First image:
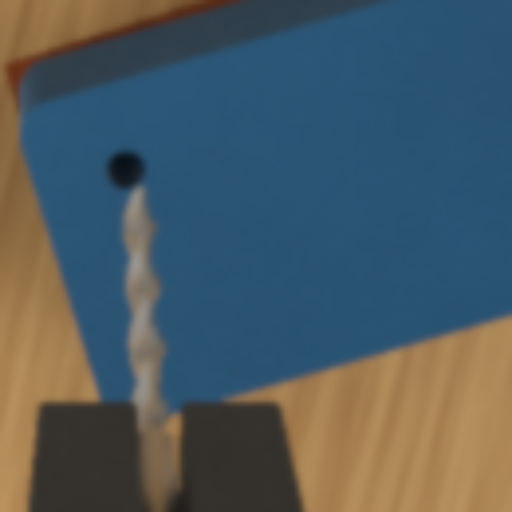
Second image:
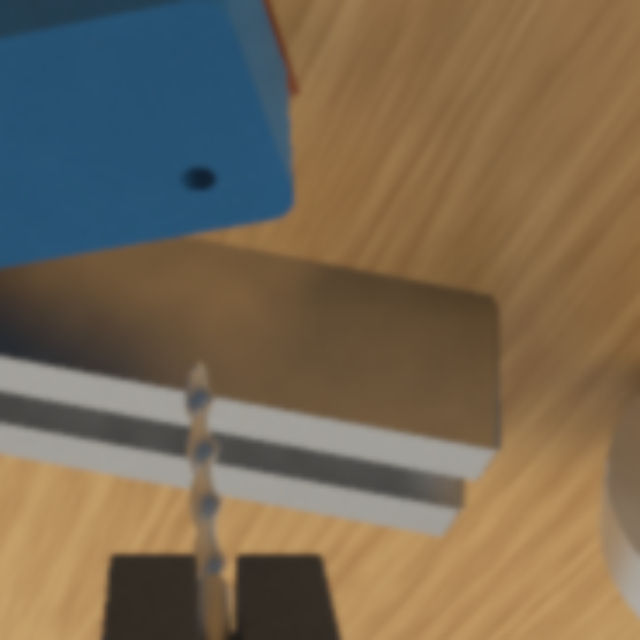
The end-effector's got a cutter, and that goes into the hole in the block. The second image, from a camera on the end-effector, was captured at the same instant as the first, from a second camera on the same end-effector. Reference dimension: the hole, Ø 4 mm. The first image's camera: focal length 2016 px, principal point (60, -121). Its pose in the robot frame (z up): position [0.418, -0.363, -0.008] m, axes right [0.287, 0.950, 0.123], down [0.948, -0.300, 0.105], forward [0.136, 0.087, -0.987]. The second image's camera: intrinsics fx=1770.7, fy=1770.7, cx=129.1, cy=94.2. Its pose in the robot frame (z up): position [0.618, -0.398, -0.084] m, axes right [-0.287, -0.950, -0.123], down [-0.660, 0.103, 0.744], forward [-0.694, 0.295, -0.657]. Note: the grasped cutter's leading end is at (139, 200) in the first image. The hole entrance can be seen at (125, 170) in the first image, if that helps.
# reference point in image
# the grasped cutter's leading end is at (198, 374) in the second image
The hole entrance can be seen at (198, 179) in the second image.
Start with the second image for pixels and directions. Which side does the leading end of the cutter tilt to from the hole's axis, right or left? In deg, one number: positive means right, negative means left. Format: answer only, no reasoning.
-2
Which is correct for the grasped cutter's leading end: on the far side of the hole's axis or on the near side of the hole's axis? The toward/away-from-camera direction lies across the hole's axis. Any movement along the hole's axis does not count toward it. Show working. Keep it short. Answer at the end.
The second image: leading end at (198, 374), hole at (198, 179)
The first image: leading end at (139, 200), hole at (125, 170)
Let g be the gap along the axis, d the offset away from the second image's camera, and s the offset to the right in the second image
s ≈ -0.3 mm
In the second image it looks 19.8 mm out along the axis: 0.76 g + 0.65 d = 19.8
In the first image it looks 2.8 mm out along the axis: 0.28 g - 0.95 d - 0.13 s = 2.8
Solving: g = 22.8 mm, d = 3.8 mm
Answer: Far side
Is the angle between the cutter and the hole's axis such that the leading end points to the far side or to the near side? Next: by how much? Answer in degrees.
Far side, 19 degrees
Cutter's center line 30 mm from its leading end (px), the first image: (153, 436)
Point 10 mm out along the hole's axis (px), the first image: (130, 199)
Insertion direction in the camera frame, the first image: [-0.02, -0.14, 0.99]
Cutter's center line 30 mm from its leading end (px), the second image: (210, 582)
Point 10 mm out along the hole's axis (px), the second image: (199, 251)
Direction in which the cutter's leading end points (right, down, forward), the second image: [0.00, -0.46, 0.89]
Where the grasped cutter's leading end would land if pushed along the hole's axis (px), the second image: (196, 201)
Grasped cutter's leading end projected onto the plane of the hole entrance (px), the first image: (127, 133)
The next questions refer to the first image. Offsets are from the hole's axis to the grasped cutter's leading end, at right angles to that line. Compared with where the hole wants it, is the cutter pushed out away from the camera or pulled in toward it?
Pulled in
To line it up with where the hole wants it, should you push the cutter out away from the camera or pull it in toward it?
Push out
